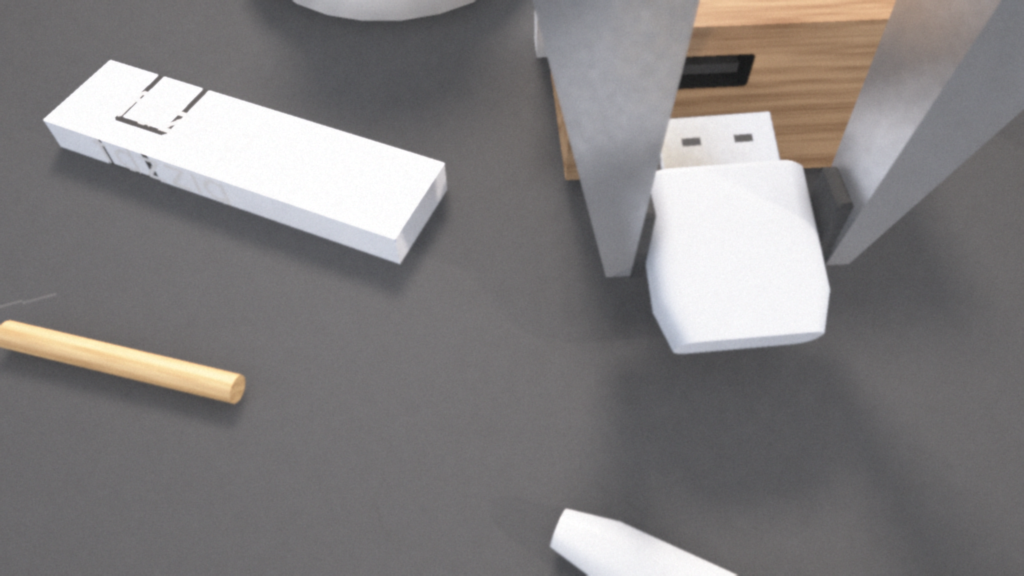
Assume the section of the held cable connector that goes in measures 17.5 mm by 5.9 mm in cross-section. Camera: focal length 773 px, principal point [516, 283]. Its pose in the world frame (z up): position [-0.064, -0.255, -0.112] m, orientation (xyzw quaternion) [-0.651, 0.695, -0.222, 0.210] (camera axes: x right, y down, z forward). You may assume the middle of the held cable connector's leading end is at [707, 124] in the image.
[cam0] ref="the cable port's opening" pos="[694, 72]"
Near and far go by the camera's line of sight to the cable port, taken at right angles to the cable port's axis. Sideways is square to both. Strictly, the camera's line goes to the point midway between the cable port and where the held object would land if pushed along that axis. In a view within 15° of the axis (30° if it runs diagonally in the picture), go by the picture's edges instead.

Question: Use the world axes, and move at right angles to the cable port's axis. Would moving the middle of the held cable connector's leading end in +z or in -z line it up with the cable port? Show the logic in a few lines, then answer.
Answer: Move right ≈ 0.4 mm, along [0.00, -0.92, 0.39]
Move away from the camera ≈ -0.9 mm, along [0.00, -0.39, -0.92]
z: 0.4 × 0.39 + -0.9 × -0.92 = 1.0 mm
Final answer: +z
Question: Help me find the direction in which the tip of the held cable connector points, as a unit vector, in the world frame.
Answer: [0.95, 0.03, 0.32]
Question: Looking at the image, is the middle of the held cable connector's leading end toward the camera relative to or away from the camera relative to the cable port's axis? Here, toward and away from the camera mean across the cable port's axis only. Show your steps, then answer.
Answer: Tip at [707, 124], cable port at [694, 72]
Gap along the axis ≈ 10.6 mm
Pushed straight in, it lands at [693, 78]
Its miss has a component of 4.5 px away from the camera
Scale that way ≈ 4.76 px/mm
Offset = 4.5 / 4.76 = 0.9 mm
Final answer: Away
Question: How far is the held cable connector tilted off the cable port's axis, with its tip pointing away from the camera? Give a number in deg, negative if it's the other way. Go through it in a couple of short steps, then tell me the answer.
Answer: If it were straight, the held cable connector would be seen about 46° from end-on
It's seen about 64° from end-on
Its back end leans 64 - 46 = 18° away from the camera, so its tip points toward the camera
Final answer: -18
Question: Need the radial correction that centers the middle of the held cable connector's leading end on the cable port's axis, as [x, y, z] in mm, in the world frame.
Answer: [0.0, 0.0, 1.0]
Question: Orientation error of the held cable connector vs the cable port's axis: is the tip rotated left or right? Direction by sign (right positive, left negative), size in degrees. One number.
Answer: 6
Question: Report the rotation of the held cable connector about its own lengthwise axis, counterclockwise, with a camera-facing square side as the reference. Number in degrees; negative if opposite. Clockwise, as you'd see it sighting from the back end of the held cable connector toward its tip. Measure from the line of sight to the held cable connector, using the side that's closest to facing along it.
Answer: -19
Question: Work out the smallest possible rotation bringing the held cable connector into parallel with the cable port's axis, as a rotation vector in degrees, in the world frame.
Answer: [0, 19, -2]
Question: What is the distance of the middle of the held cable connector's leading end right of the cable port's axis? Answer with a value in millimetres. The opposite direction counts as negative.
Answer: -0.4
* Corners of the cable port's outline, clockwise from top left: [640, 58], [756, 53], [746, 86], [635, 91]
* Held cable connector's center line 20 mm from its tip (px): [730, 249]
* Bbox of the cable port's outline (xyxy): [635, 53, 756, 91]
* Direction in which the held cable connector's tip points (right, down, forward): [-0.09, -0.95, 0.29]
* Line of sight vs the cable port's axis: 42 degrees
